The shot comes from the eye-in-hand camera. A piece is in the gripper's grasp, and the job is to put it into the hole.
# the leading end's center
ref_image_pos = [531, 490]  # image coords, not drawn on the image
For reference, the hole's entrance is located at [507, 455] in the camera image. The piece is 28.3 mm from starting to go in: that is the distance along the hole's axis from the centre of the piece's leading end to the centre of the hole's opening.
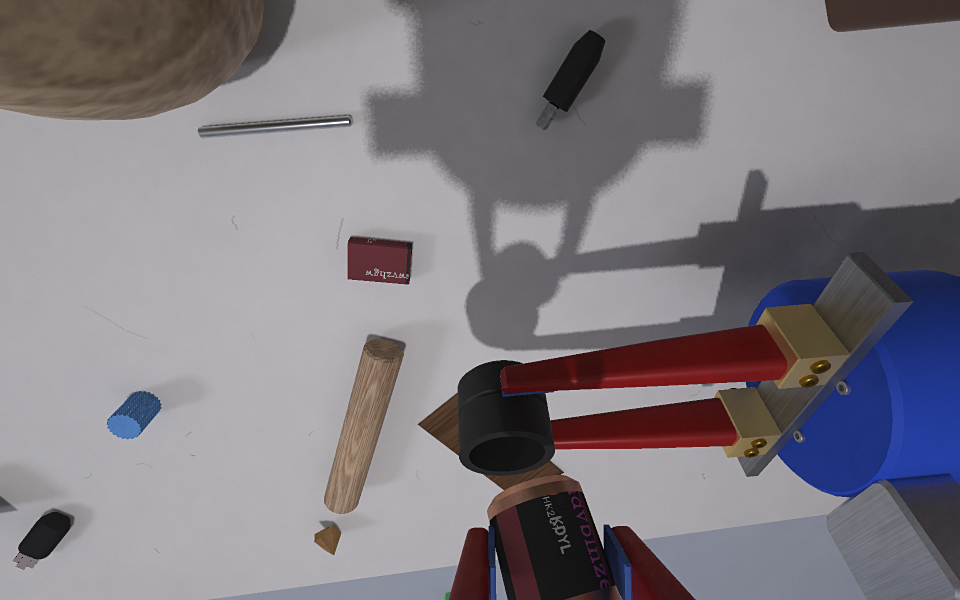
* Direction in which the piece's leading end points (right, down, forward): [-0.24, -0.78, 0.58]

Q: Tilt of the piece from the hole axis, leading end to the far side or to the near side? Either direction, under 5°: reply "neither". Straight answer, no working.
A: Near side

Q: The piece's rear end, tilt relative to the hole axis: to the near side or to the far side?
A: Far side
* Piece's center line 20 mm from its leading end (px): [557, 579]
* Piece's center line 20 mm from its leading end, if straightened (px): [542, 579]

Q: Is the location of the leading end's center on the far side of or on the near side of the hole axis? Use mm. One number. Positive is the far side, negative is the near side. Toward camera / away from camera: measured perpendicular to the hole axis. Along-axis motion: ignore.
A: -38.1

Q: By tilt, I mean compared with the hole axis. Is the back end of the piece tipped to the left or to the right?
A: right

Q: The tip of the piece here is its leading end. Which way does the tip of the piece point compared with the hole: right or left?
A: Left
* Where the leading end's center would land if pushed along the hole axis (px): [519, 394]
